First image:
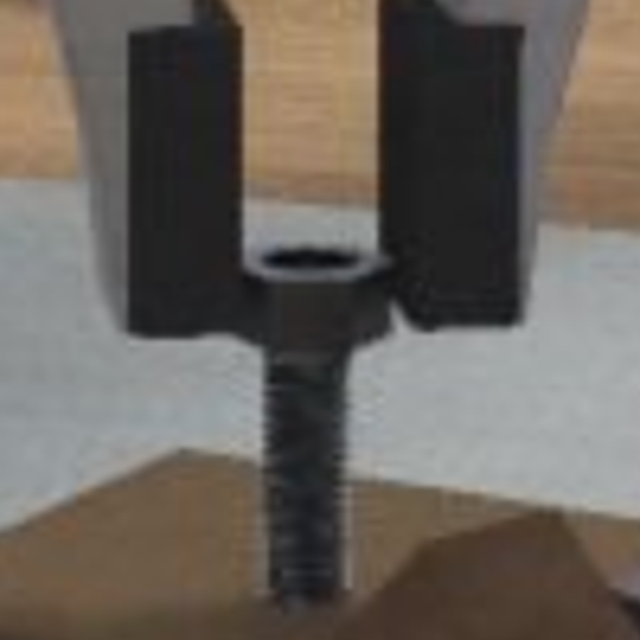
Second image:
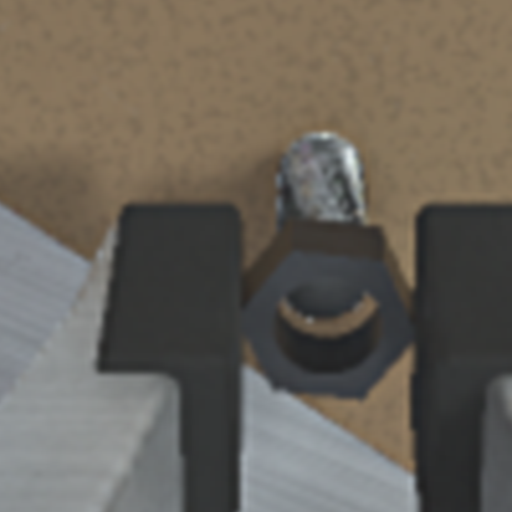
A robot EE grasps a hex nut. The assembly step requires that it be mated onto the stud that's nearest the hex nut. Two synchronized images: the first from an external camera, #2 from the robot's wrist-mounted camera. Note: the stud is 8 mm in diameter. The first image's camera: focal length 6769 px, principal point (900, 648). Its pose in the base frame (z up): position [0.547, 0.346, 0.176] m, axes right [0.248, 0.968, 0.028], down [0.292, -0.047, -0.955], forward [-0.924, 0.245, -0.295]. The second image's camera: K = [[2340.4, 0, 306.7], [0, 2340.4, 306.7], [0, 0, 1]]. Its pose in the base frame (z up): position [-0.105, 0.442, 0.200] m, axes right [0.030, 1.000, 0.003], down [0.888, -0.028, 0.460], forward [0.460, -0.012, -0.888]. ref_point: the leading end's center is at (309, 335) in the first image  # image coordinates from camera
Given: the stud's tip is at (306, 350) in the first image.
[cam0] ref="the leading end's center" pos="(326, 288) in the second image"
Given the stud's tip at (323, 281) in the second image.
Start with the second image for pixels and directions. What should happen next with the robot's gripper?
It's lined up and straight, so push it straight on.
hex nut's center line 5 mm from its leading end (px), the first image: (309, 280)
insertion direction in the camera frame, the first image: [-0.03, 0.96, 0.29]
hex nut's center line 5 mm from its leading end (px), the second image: (327, 316)
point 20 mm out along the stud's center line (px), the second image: (325, 400)
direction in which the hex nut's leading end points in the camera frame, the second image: [0.00, -0.46, 0.89]
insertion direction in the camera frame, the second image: [0.00, -0.46, 0.89]
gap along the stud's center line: 1.3 mm
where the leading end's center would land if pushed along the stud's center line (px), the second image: (326, 281)
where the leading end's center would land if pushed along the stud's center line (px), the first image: (309, 350)

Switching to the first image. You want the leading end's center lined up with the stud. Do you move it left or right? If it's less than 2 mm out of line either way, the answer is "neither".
neither
